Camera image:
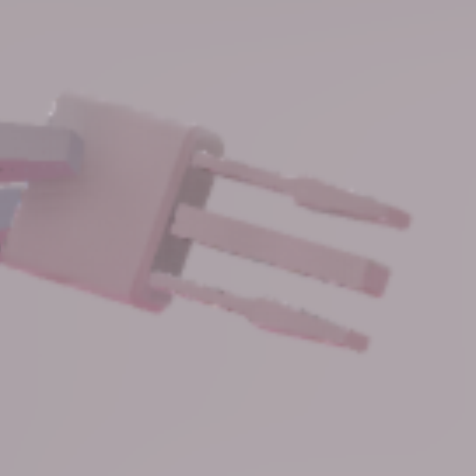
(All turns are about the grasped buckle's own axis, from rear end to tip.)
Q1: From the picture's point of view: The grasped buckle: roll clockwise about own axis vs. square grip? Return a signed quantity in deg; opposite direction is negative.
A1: -18
